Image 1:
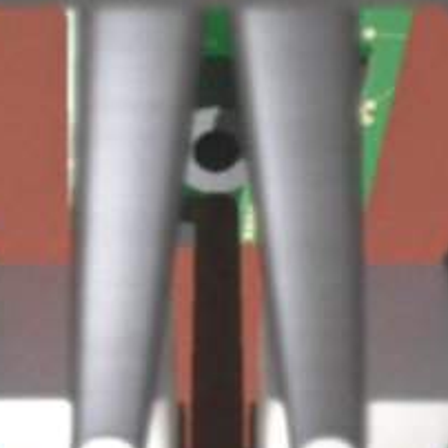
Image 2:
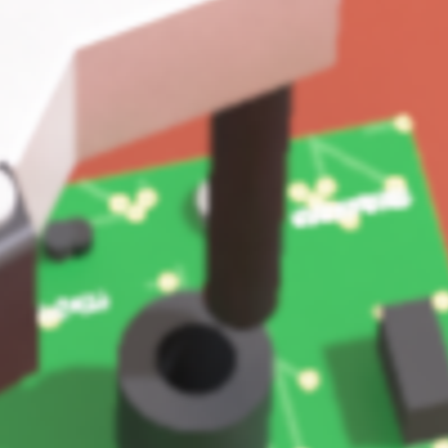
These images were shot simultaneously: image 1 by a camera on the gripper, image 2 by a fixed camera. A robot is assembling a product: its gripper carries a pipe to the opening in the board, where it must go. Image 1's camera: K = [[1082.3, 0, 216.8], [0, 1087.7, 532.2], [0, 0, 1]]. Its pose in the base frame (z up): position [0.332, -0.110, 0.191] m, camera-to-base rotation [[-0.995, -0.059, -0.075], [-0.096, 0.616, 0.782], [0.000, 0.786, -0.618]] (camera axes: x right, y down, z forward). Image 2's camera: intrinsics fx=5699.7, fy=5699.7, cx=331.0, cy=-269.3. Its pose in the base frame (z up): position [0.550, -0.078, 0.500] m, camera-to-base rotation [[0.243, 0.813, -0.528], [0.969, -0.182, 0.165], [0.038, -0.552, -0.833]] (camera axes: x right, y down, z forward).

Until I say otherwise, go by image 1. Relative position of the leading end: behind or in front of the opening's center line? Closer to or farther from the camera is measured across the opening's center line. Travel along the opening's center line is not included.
Behind
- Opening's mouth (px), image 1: [215, 151]
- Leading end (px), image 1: [217, 211]
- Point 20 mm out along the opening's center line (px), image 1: [215, 232]
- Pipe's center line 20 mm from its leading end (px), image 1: [217, 297]
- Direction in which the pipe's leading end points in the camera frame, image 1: [0.00, -0.79, 0.62]
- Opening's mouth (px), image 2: [195, 359]
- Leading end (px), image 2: [241, 296]
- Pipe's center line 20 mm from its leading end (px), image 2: [247, 186]
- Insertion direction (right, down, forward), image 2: [-0.04, 0.55, 0.83]
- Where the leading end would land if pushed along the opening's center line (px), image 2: [238, 344]
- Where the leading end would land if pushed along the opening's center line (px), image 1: [217, 175]
